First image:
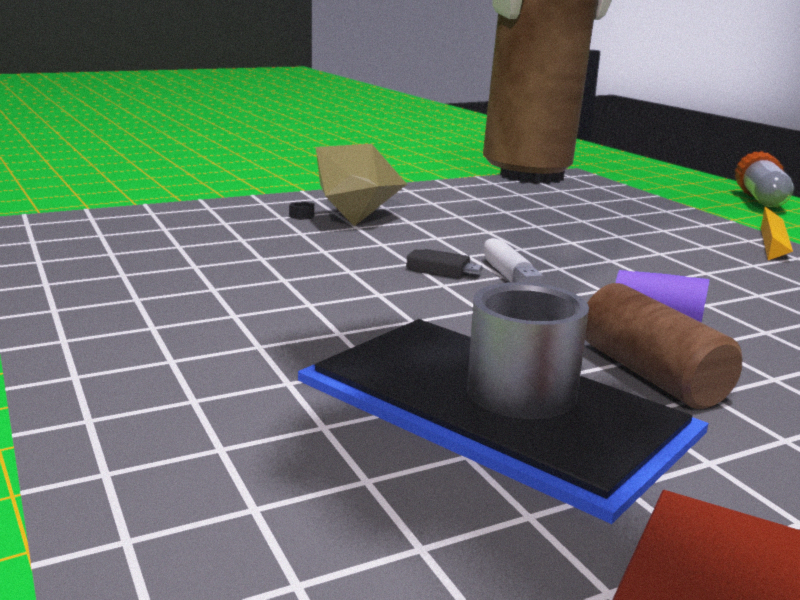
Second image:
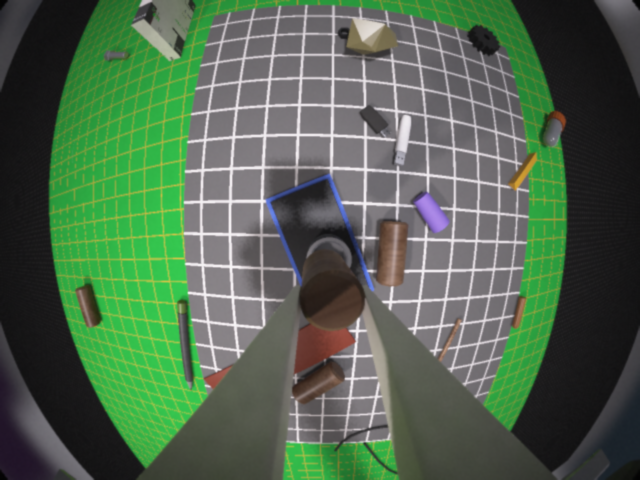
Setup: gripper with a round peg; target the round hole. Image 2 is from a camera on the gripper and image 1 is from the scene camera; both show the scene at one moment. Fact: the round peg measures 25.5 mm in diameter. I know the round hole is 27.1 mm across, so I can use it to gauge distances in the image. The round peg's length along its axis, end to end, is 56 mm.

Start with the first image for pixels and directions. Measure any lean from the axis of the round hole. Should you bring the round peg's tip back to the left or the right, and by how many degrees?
The right, 2°

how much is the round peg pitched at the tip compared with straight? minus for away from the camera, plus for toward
+2°

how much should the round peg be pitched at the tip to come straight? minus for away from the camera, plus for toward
-2°

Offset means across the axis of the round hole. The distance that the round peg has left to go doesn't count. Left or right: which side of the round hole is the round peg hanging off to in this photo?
left
